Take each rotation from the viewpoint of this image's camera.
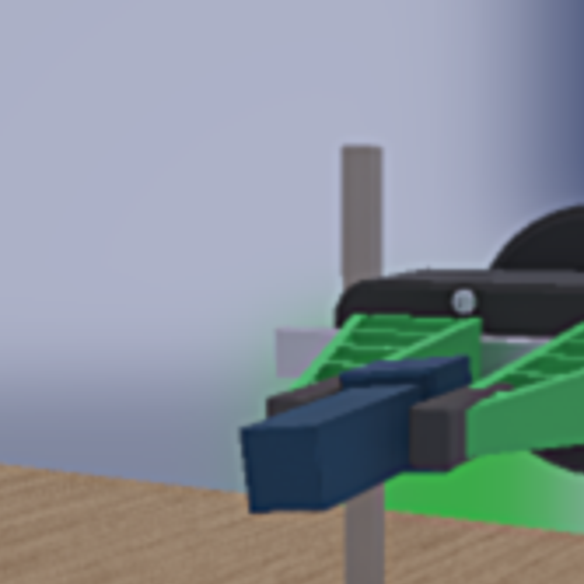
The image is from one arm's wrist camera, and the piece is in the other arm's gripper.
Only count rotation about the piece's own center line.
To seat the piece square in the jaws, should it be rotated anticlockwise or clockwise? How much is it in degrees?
Clockwise, 6 deg
